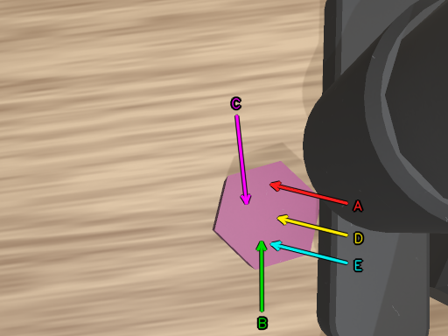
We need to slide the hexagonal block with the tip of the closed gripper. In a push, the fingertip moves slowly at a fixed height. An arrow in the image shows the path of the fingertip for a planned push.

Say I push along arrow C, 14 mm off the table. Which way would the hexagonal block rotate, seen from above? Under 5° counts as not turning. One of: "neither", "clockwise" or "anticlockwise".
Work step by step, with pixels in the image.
The push goes from [236, 116] to [246, 202].
In the image, it goes mostly down.
The center of mass is at [264, 215].
The push's line passes left of the center of mass.
Pushing down, left of the center of mass, turns it counterclockwise.
Answer: anticlockwise
